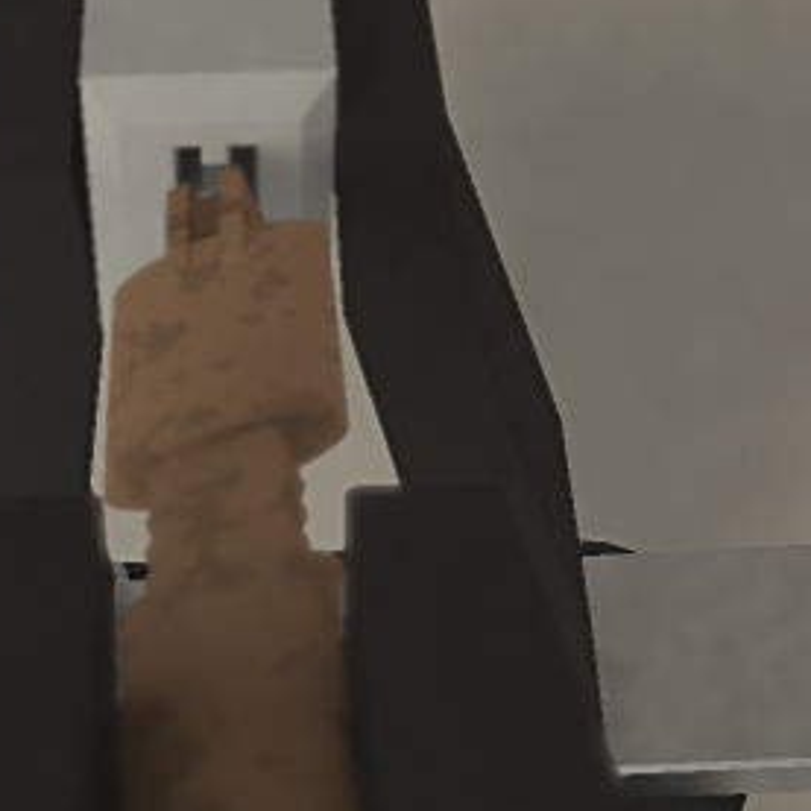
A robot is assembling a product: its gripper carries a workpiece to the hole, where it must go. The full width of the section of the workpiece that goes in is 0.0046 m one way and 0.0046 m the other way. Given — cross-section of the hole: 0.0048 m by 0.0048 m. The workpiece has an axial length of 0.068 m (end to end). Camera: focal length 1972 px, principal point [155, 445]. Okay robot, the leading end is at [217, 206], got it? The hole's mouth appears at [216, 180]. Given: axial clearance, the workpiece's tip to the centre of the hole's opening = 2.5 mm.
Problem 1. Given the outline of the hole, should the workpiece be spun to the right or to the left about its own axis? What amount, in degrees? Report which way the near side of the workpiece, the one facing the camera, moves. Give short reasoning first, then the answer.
Across its leading end, its midline runs from [181, 219] to [253, 193]
Matched to the hole, that would run from [178, 207] to [256, 205]
So it's rolled about 21° to the left
So: 21° right

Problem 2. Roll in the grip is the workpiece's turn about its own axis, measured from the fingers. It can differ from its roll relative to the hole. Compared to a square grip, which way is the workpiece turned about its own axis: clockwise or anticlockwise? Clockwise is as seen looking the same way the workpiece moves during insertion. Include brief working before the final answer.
Across its leading end, its midline runs from [181, 219] to [253, 193]
Square in the fingers, that would run from [178, 207] to [256, 205]
So it's rolled about 21° anticlockwise
So: Anticlockwise

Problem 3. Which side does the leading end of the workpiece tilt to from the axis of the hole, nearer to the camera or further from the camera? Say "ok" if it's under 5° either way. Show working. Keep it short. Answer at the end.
If it were straight, the workpiece would be seen about 40° from end-on
It's seen about 31° from end-on
Its rear end leans 40 - 31 = 9° nearer to the camera, so its leading end points further from the camera
So: Further

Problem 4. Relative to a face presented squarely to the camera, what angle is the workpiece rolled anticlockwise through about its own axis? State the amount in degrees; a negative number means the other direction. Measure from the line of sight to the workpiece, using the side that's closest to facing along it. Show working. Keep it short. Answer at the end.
Across its leading end, its midline runs from [181, 219] to [253, 193]
Square to the camera, that would run from [178, 207] to [256, 205]
So it's rolled about 21° anticlockwise
So: 21

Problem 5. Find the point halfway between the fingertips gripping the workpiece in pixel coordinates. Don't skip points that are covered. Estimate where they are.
[228, 662]

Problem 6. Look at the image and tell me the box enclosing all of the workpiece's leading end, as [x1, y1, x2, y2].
[169, 163, 264, 247]

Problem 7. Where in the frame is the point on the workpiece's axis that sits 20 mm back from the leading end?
[223, 411]

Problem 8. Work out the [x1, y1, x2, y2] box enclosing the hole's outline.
[174, 147, 257, 212]

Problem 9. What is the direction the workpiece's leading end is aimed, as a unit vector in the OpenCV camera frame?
[0.01, -0.62, 0.79]

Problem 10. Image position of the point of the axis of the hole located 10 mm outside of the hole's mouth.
[218, 292]

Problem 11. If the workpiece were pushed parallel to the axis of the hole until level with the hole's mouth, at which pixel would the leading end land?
[216, 180]
